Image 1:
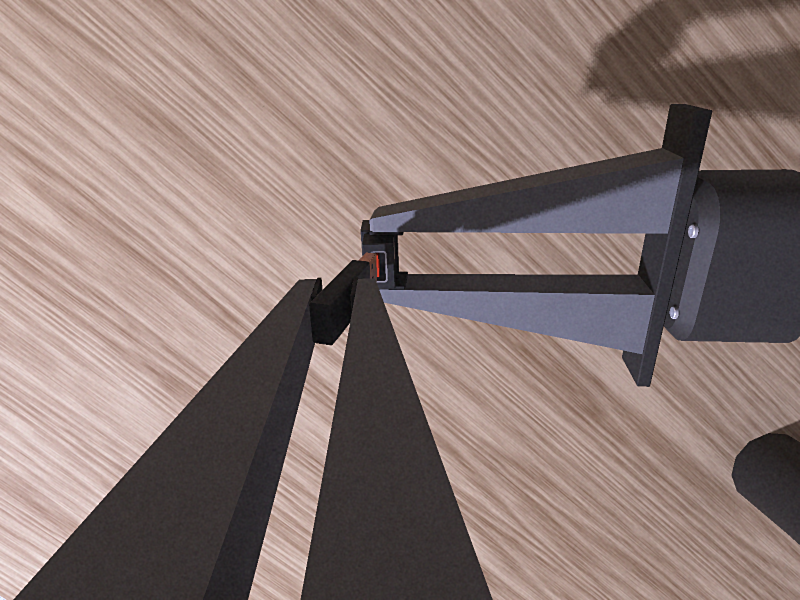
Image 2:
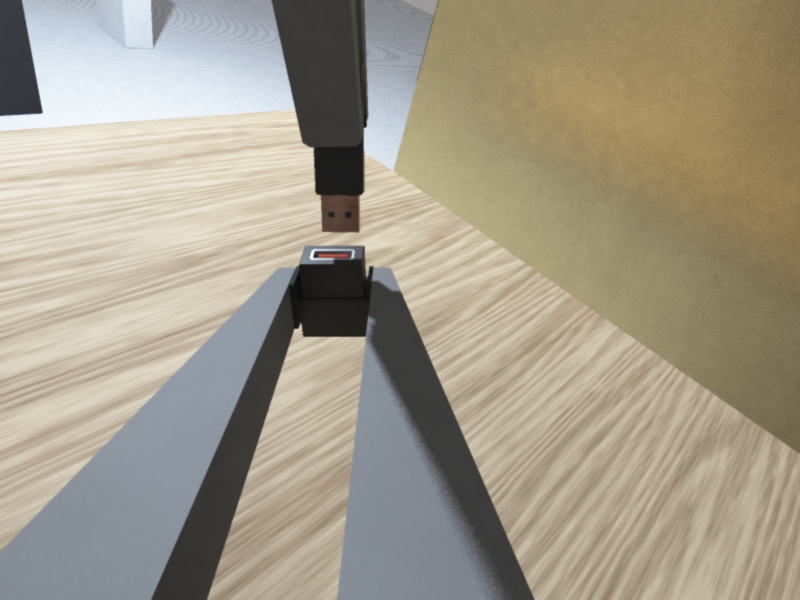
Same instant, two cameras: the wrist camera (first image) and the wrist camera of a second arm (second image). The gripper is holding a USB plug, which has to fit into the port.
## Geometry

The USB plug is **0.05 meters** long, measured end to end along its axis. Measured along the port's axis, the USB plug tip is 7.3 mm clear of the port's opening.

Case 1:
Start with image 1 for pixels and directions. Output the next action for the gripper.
Swing the USB plug's rear end 16° right, pivoting on its tip. Move the USB plug 3.1 mm right and 2.7 mm to the far side. Then slide it straight in.

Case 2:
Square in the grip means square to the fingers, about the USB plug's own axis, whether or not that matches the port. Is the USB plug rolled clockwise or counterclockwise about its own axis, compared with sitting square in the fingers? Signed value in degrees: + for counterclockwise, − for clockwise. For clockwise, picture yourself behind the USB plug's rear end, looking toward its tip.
0
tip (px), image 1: [371, 266]
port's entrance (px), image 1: [379, 266]
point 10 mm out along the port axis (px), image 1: [378, 276]
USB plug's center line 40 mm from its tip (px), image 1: [333, 310]
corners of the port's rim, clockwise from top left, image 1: [371, 252], [384, 252], [386, 280], [373, 281]
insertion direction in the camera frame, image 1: [0.00, -0.44, 0.90]
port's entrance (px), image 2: [332, 254]
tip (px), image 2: [341, 231]
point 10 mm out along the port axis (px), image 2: [330, 227]
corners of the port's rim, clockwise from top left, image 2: [314, 250], [352, 250], [351, 258], [312, 258]
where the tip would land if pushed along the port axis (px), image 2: [342, 250]
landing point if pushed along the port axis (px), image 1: [372, 260]

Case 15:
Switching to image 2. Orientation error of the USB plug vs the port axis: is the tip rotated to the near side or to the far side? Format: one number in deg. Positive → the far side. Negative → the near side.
-15

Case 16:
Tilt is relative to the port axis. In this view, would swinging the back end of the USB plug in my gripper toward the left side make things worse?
No
